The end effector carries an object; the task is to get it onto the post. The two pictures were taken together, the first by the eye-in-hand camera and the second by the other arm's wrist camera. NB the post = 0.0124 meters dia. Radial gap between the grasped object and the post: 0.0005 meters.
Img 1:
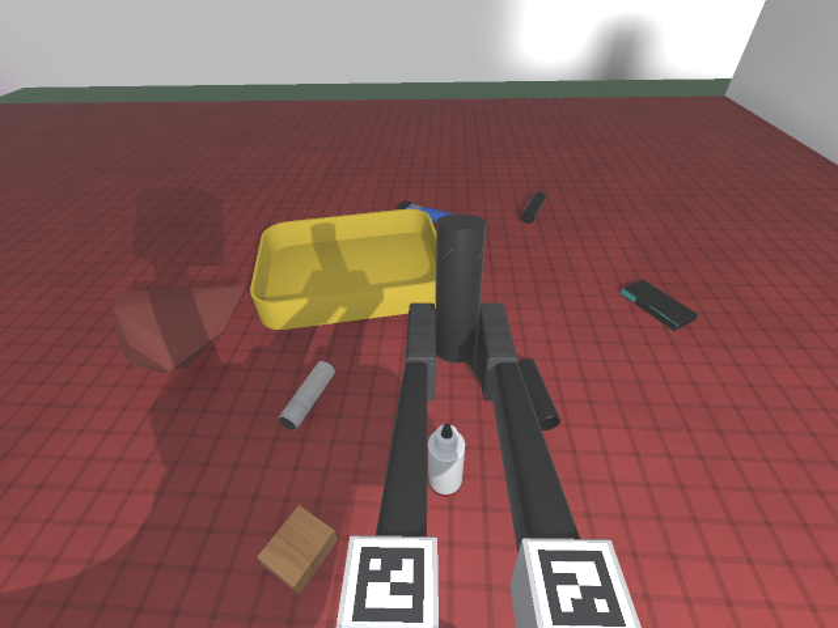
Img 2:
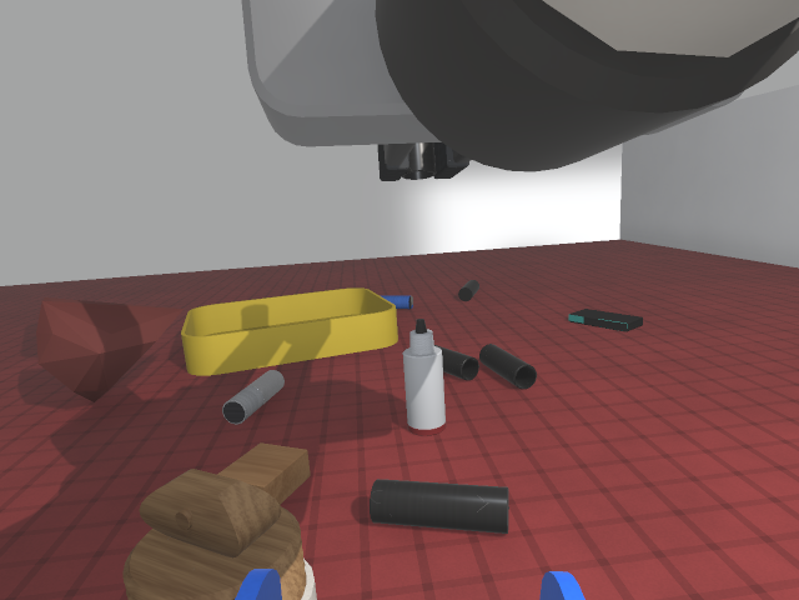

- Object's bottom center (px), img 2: [418, 175]
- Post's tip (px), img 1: [447, 426]

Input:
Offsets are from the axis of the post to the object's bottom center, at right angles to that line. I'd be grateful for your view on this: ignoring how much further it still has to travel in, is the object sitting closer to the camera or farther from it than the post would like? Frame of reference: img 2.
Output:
closer

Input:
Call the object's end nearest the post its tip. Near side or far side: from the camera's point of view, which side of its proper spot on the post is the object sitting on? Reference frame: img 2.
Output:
Near side
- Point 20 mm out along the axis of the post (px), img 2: [418, 279]
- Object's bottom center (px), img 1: [455, 350]
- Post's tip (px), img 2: [420, 319]

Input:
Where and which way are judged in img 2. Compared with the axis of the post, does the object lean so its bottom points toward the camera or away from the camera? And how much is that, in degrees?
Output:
12° toward
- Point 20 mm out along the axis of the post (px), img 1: [447, 402]
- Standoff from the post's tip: 68.2 mm
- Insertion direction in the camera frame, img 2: [0.06, 0.97, 0.22]
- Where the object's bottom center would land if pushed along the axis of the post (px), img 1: [450, 447]
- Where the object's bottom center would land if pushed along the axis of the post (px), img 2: [427, 324]
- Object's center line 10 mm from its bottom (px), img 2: [417, 152]
